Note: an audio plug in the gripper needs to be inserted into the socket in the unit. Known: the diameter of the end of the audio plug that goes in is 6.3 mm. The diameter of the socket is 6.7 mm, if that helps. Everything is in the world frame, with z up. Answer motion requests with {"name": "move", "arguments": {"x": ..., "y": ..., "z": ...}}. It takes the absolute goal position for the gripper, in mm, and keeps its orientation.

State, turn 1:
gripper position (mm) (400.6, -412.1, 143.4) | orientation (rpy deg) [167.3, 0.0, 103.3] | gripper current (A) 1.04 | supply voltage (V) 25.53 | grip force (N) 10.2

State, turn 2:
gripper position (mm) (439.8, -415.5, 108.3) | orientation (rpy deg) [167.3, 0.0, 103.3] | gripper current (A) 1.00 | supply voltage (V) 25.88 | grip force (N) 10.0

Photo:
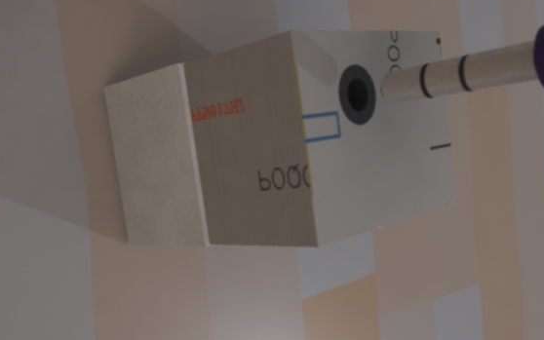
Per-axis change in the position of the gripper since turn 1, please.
(39.2, -3.4, -35.1)

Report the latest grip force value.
10.0 N

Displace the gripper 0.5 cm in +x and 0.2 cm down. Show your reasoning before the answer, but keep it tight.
Now at (439.8, -415.5, 108.3)
Move by (5.0, 0.0, -2.0)
x: 439.8 + 5.0 = 444.8
y: -415.5 + 0.0 = -415.5
z: 108.3 - 2.0 = 106.3
Answer: {"name": "move", "arguments": {"x": 444.8, "y": -415.5, "z": 106.3}}

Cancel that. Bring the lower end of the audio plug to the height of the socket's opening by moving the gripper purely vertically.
{"name": "move", "arguments": {"x": 439.8, "y": -415.5, "z": 101.1}}
